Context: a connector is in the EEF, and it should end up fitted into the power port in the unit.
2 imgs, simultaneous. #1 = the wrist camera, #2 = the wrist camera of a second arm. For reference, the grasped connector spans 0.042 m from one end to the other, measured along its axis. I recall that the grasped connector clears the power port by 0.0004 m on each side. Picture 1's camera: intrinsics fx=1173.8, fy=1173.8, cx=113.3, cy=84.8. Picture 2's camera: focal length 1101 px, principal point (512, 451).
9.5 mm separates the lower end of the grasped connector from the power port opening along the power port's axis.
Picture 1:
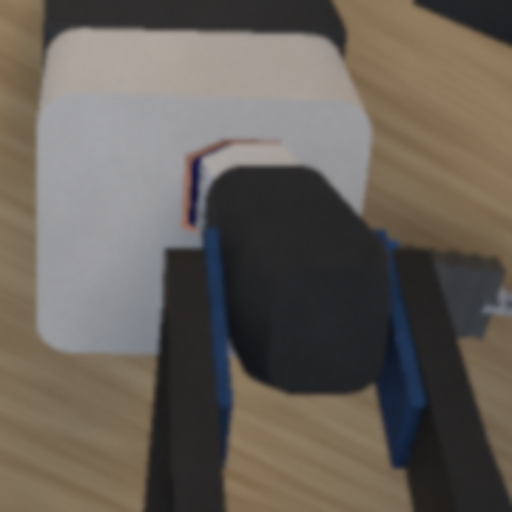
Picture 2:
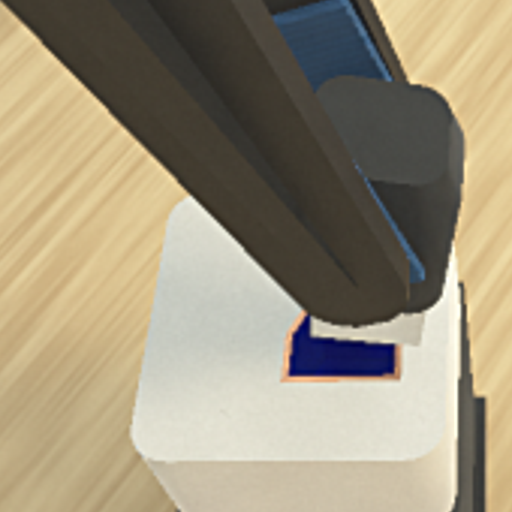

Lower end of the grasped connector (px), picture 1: (238, 194)
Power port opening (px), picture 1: (230, 192)
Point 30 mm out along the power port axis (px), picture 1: (251, 309)
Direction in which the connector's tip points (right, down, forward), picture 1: [-0.13, -0.26, 0.96]
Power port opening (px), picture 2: (344, 341)
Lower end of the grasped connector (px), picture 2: (369, 305)
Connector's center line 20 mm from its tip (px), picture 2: (374, 234)
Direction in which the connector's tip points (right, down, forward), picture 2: [-0.15, 0.33, 0.93]
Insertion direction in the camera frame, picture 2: [0.01, 0.45, 0.89]
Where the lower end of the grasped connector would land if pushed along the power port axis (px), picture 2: (377, 341)
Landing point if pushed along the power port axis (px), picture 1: (232, 162)
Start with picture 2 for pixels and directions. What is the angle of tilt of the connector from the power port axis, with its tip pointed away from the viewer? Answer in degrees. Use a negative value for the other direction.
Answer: 9
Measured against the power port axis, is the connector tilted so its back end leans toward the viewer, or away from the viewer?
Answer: Toward
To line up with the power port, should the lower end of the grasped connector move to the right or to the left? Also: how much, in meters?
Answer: Left, 0.0049 m
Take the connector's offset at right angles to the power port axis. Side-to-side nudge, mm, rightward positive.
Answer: -4.9 mm
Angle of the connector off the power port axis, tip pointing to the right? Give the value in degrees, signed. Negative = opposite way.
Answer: -7
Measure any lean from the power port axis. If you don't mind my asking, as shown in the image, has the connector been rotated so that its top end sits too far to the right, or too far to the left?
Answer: Its top end sits 7° too far to the right.
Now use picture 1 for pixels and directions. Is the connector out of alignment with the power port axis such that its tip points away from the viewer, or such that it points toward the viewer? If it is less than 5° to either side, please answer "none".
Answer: Away
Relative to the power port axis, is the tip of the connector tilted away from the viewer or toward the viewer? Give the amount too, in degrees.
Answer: Away, 8°
